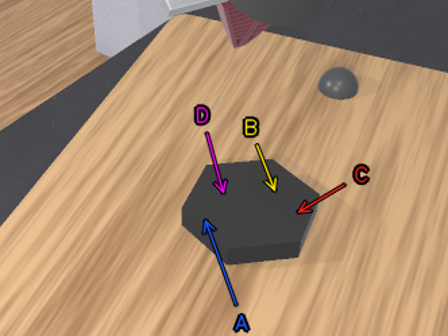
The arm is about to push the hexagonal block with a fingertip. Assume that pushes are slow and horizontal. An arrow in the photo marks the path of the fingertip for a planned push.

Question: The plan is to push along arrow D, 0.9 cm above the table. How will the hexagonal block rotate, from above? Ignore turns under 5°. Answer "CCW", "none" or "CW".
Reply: CCW
